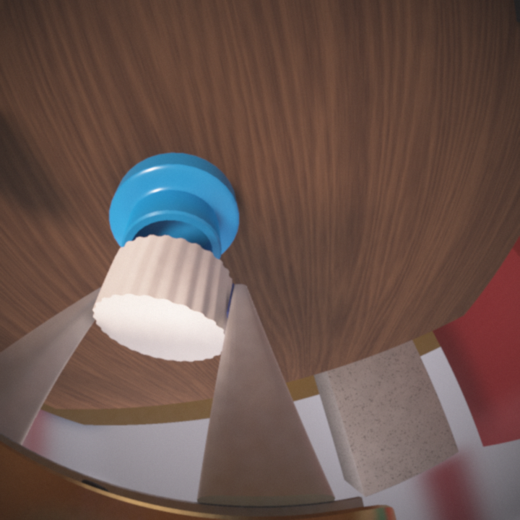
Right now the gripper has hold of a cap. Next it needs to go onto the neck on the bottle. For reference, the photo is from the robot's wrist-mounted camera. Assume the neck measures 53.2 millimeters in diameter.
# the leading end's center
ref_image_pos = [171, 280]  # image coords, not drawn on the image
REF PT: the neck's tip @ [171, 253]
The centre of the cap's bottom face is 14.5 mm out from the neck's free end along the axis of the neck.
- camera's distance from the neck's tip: 13.9 cm
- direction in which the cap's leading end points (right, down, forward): [0.00, -0.74, 0.68]
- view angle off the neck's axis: 44.3°
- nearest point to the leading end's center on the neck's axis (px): [169, 274]
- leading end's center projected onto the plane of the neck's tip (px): [172, 260]
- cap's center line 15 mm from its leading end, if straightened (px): [171, 306]
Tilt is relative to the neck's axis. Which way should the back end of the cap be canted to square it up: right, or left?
It should be canted right.
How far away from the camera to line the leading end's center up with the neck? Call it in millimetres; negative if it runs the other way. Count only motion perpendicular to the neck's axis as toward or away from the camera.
-4
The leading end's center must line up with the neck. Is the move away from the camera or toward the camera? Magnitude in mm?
4 mm toward
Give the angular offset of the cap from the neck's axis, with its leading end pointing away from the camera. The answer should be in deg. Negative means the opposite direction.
-3.6
